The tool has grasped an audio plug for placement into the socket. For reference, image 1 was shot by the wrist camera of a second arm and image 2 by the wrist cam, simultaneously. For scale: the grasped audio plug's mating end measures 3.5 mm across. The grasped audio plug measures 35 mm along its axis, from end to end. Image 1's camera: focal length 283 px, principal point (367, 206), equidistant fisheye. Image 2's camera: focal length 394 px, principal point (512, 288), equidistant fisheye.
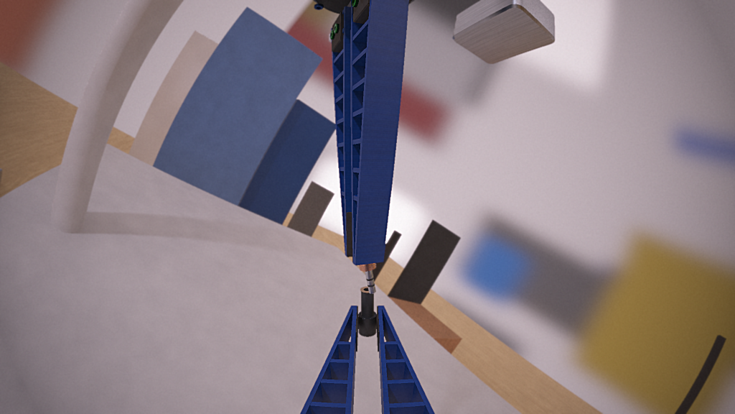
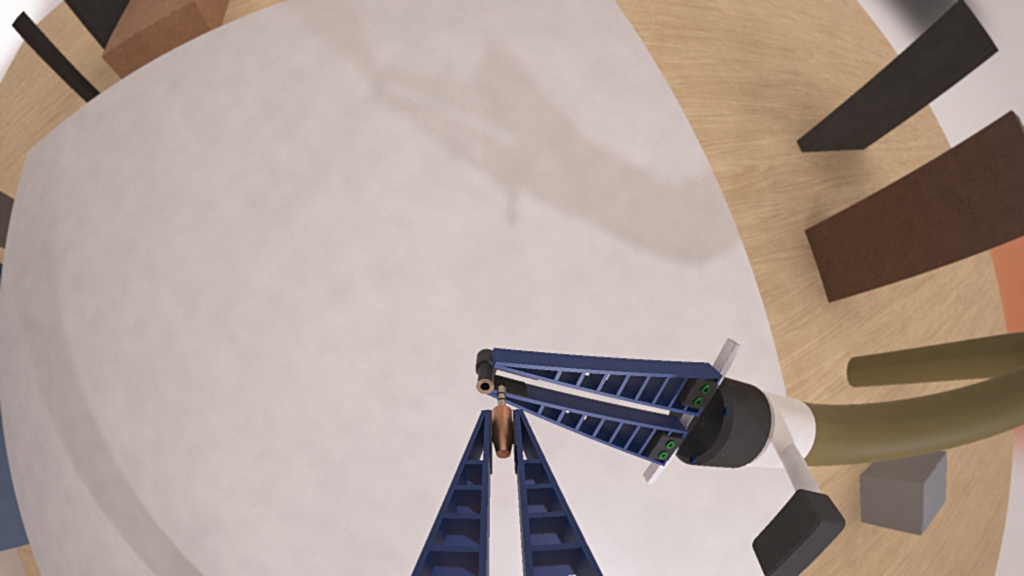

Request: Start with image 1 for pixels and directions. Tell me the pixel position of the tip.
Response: (372, 292)
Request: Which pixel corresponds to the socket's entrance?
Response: (367, 289)
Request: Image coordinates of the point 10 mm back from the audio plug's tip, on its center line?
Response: (369, 275)
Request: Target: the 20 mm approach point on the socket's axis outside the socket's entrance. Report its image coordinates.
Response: (367, 252)
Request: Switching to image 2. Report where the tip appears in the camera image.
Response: (501, 387)
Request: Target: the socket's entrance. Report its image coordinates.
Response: (485, 386)
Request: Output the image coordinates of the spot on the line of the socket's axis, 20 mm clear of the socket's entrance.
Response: (483, 413)
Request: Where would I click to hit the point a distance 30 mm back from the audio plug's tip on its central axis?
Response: (503, 443)
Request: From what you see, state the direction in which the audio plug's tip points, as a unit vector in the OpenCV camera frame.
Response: [-0.04, -0.47, 0.88]
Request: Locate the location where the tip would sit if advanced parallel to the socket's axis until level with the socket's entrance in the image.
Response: (501, 386)
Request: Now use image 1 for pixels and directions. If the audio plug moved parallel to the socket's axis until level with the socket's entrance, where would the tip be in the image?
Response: (372, 295)
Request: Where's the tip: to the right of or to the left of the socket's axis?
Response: right
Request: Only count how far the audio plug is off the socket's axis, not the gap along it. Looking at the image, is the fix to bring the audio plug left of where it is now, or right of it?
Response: The fix is to bring it left.
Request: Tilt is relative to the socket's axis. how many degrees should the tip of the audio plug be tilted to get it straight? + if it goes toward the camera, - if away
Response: +5°
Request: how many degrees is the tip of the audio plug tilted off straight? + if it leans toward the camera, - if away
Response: -5°
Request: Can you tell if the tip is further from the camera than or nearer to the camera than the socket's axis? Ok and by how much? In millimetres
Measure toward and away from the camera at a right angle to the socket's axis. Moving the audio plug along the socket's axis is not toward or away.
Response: nearer, 6 mm
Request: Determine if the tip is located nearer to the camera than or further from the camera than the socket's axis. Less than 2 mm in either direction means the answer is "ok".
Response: nearer
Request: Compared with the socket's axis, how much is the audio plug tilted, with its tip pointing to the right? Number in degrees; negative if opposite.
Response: +10
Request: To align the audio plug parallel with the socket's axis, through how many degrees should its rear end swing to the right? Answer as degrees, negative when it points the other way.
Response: +10
